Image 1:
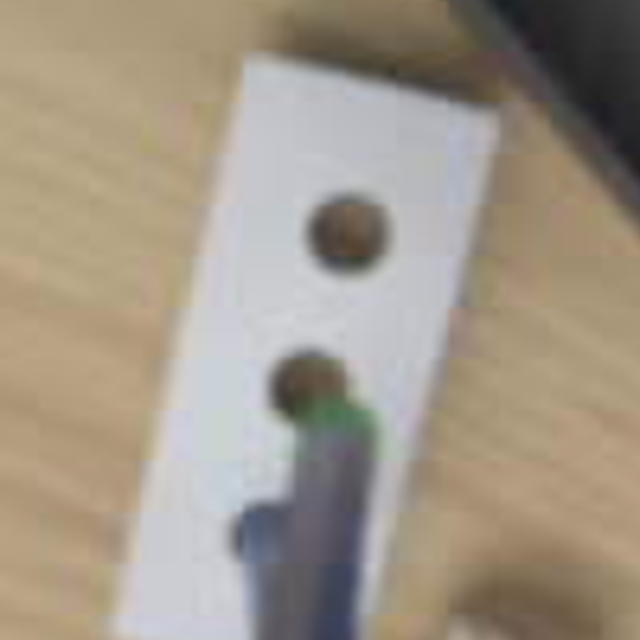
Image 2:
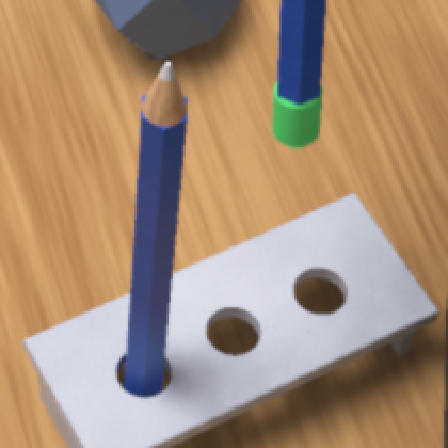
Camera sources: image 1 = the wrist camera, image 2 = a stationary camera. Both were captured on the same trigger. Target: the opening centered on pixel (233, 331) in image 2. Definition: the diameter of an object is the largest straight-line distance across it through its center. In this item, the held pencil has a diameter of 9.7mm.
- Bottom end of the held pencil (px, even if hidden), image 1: (337, 434)
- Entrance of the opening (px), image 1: (308, 389)
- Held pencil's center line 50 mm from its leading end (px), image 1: (316, 564)
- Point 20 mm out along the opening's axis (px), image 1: (317, 424)
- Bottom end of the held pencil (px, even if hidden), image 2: (295, 132)
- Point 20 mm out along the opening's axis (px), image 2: (240, 285)
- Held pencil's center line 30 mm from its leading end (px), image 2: (301, 30)
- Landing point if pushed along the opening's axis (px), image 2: (266, 301)
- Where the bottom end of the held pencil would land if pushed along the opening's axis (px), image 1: (304, 312)

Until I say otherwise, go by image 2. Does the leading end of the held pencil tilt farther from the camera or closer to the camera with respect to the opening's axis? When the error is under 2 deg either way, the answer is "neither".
Closer

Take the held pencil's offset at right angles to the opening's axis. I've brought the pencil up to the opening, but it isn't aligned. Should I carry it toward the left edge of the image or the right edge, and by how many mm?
The left edge, 6.4 mm

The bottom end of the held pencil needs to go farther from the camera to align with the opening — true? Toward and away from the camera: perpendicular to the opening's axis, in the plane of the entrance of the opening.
No
